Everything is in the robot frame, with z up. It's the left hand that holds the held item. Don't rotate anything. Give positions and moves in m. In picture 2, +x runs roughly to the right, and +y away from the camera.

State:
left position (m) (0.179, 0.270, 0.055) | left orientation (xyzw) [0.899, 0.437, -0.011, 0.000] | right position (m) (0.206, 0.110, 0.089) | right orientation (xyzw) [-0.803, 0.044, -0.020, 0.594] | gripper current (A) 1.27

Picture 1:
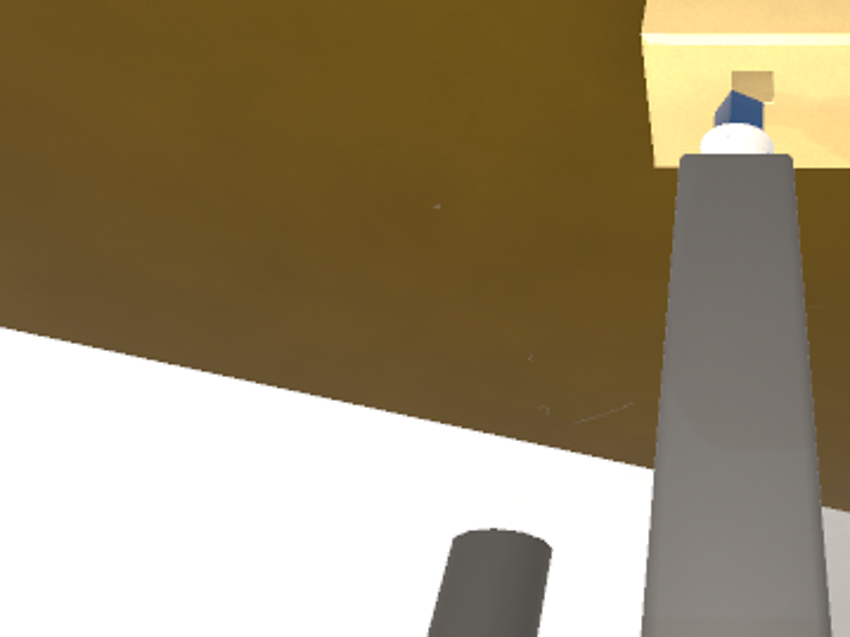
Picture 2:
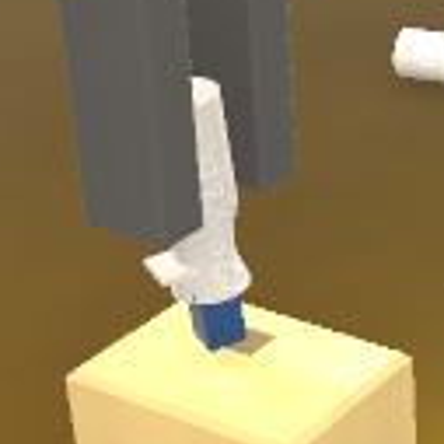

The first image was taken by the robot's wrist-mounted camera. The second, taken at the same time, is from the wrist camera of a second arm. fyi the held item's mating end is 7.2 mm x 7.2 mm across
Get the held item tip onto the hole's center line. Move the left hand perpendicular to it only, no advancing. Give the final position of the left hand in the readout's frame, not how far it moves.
(0.183, 0.271, 0.055)
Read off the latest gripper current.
1.27 A
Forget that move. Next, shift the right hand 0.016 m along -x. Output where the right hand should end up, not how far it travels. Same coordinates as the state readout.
(0.190, 0.110, 0.089)
